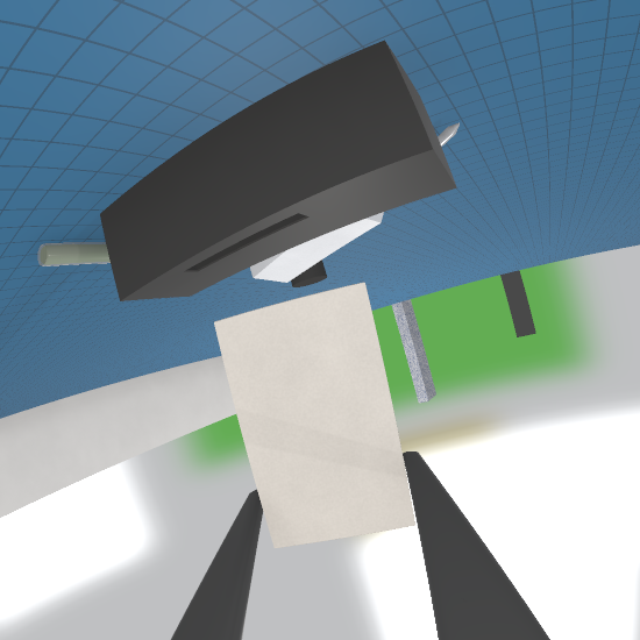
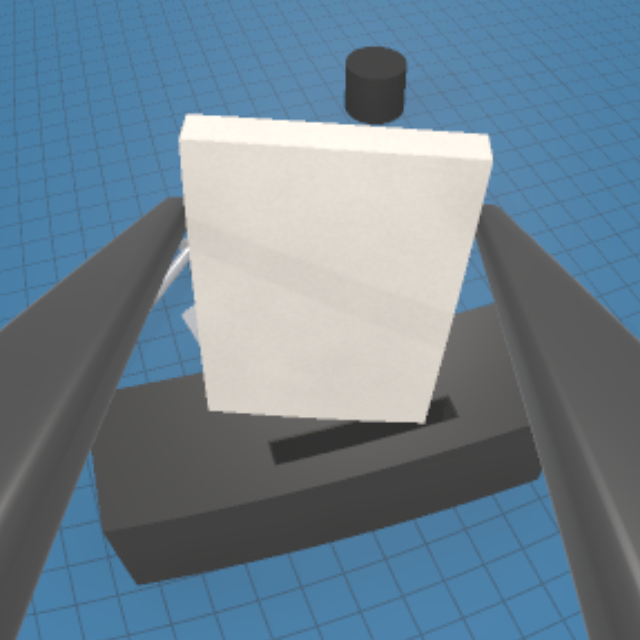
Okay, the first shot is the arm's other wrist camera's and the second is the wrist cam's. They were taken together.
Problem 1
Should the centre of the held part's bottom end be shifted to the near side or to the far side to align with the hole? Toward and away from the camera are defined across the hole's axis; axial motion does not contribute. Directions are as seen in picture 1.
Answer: Far side

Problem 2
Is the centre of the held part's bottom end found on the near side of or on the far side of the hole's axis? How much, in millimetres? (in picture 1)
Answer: 10 mm to the near side

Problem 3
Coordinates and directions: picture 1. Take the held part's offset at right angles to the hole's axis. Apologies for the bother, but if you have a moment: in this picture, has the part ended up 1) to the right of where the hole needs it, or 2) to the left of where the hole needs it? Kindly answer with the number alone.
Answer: 1

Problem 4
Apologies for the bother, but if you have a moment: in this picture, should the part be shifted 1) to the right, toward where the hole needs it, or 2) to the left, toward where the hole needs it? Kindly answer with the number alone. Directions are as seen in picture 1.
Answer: 2

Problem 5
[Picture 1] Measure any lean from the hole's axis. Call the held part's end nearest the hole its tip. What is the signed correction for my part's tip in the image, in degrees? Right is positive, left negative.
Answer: -3°

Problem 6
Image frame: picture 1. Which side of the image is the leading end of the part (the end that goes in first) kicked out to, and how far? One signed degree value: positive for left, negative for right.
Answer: -3°

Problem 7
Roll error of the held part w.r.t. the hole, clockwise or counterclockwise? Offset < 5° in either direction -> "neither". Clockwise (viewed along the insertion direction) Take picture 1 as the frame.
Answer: Clockwise

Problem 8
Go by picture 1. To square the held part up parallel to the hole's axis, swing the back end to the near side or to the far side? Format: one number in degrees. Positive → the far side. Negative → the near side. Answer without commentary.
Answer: -1
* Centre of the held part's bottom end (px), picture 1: [288, 301]
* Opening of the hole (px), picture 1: [242, 244]
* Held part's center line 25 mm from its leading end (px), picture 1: [309, 387]
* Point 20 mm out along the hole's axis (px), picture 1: [259, 303]
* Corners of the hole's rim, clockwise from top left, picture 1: [185, 271], [297, 214], [307, 217], [197, 271]
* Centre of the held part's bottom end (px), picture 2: [317, 406]
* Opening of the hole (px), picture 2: [364, 430]
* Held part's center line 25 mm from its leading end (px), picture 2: [322, 333]
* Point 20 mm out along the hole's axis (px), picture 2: [366, 383]
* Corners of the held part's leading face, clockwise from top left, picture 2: [212, 387], [423, 399], [424, 423], [208, 410]
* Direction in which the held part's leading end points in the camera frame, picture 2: [-0.09, 0.76, 0.64]
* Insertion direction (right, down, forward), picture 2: [-0.04, 0.77, 0.64]
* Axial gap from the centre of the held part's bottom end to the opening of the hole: 24 mm
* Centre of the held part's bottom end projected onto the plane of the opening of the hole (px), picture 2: [319, 460]
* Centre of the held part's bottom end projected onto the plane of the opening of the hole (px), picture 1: [266, 226]

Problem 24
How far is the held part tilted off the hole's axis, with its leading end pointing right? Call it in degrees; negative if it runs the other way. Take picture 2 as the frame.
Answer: -3

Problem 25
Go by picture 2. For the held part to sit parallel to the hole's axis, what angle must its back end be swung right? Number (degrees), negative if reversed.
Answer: -3
